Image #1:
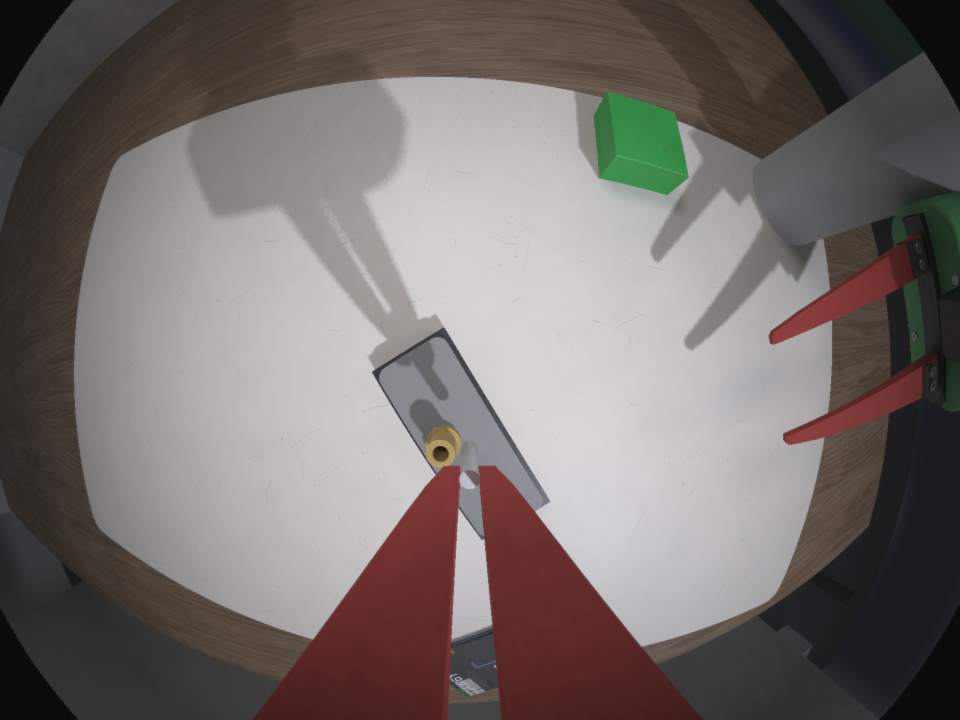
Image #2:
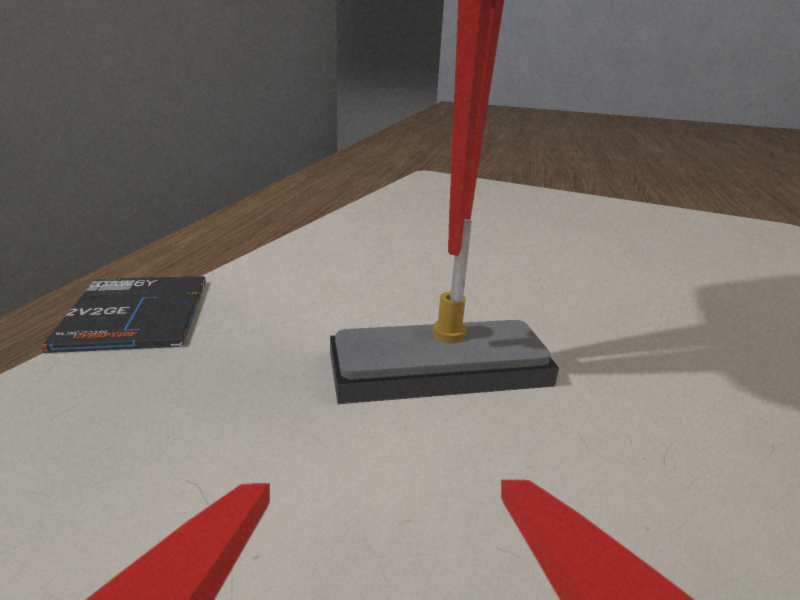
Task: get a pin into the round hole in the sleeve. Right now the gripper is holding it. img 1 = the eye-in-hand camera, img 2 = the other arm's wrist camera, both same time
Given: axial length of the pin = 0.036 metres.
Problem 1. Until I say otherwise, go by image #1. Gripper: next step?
Shift the pin 10 mm left and 6 mm away from the camera. Then guide it straight in.

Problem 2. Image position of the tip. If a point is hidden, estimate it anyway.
(469,446)

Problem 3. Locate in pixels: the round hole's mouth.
(440,454)

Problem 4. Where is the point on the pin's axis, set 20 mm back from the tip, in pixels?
(469,462)

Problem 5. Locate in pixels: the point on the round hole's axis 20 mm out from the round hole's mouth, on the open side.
(435,470)

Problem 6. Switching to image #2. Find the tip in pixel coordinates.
(456,302)

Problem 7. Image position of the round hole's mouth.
(452,297)

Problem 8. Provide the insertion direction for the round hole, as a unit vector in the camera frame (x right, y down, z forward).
[-0.05, 0.89, 0.45]

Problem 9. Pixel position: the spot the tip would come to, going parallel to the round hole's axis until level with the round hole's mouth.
(455,309)

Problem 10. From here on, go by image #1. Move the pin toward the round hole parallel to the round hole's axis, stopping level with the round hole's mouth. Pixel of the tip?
(469,443)

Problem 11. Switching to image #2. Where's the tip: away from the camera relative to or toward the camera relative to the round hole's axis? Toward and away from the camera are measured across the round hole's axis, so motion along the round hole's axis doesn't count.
toward

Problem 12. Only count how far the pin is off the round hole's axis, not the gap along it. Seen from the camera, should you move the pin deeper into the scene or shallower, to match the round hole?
Deeper
